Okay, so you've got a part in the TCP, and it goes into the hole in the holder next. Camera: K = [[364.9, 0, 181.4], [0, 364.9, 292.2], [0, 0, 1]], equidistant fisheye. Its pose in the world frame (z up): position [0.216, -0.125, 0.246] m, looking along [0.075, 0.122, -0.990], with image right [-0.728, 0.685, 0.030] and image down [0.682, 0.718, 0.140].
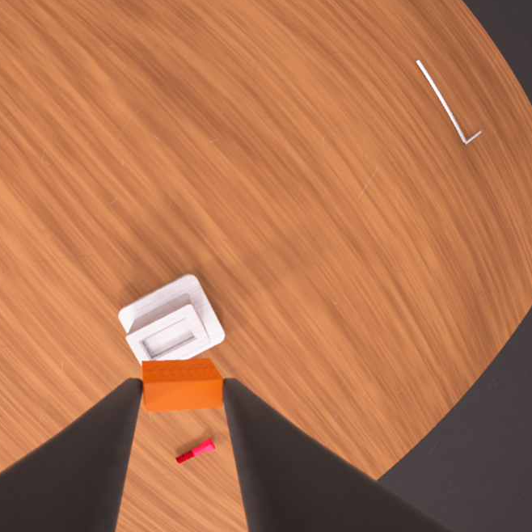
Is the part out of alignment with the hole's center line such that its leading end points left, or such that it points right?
left
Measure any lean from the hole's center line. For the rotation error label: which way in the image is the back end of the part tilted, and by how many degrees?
Right, 6°
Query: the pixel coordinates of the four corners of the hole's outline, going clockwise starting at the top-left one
(141, 342), (185, 319), (195, 337), (151, 359)
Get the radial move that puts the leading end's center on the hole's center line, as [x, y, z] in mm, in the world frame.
[4.5, -0.1, 0.0]
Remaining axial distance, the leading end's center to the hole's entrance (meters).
0.0581 m
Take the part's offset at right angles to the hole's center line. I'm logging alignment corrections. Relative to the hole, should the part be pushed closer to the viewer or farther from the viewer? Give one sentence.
It should be pushed farther from the viewer.
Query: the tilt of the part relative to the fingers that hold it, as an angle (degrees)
8°
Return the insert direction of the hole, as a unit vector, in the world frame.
[0.00, 0.00, -1.00]
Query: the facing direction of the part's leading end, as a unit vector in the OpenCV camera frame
[-0.13, -0.13, 0.98]
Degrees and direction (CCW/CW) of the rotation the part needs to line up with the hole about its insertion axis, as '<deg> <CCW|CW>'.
27 CCW
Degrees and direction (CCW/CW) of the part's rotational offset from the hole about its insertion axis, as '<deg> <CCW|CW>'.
27 CW
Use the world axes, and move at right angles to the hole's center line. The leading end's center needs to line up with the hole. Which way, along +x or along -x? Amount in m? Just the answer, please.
+x, 0.0045 m
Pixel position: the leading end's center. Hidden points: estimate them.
(175, 372)
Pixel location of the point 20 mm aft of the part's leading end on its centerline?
(182, 392)
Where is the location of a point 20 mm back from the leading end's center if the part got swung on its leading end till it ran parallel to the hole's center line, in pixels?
(176, 392)
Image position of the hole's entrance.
(168, 340)
